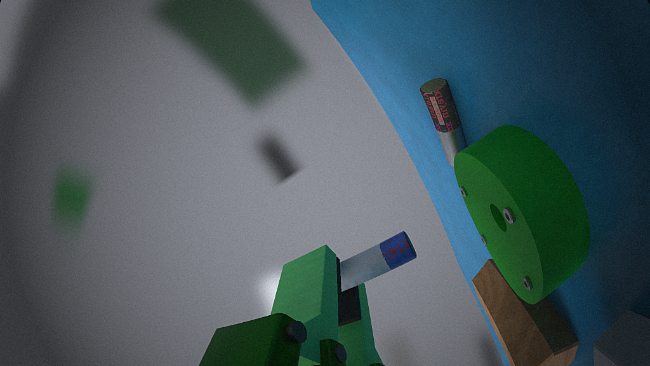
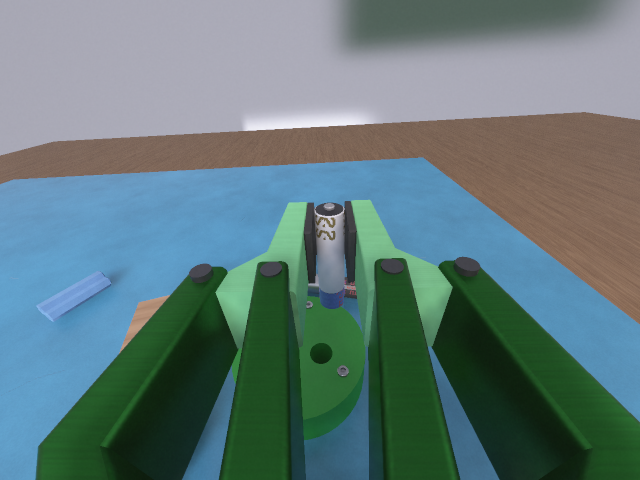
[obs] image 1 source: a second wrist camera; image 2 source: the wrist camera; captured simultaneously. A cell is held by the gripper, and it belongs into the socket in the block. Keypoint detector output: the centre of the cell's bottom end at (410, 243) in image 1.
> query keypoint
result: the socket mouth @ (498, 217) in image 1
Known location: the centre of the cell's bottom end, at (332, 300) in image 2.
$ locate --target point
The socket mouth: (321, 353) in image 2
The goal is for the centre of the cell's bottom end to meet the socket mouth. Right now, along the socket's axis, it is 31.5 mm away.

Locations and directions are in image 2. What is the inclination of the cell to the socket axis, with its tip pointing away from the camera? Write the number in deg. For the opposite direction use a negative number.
0.0

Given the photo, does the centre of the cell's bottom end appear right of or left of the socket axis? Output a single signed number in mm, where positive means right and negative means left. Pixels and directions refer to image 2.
6.2

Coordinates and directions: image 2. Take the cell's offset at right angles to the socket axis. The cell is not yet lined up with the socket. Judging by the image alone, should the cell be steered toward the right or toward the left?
Toward the left

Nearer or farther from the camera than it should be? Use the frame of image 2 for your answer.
farther
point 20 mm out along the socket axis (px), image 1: (450, 247)
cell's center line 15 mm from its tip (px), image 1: (372, 262)
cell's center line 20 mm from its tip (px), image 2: (330, 264)
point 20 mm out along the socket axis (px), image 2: (319, 326)
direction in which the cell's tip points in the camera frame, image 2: [0.05, 0.83, 0.56]
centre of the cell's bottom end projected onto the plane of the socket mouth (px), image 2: (333, 343)
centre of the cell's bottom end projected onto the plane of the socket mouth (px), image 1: (488, 197)
